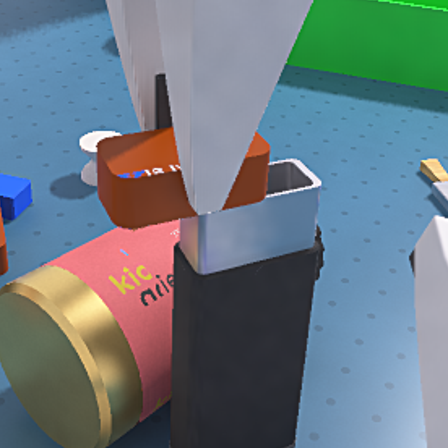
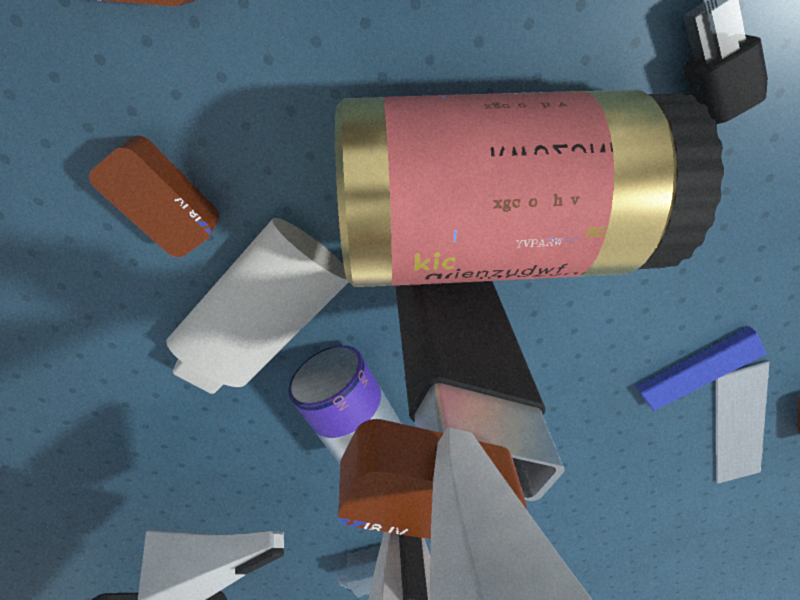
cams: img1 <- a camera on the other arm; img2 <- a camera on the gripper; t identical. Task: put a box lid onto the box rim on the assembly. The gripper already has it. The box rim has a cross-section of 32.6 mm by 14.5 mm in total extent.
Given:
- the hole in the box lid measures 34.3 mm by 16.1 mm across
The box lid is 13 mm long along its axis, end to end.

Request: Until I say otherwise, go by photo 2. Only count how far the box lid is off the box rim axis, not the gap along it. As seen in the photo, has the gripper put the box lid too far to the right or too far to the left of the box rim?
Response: It has put it too far to the left.

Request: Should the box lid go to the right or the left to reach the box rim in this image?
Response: The right

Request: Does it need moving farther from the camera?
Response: Yes.

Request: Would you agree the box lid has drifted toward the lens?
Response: Yes
